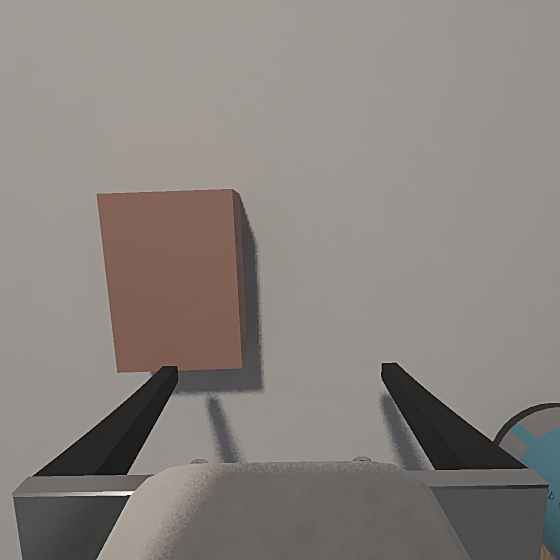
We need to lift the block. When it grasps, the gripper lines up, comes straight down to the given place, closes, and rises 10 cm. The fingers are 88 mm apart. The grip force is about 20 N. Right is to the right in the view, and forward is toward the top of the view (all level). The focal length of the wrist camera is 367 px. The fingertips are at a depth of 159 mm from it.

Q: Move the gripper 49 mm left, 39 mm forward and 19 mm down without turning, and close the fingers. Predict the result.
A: It's held firmly, and lifts cleanly.

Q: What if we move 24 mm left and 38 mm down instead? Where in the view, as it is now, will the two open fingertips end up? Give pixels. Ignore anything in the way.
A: (152, 343) and (316, 341)

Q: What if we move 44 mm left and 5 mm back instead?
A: (77, 383) and (280, 380)
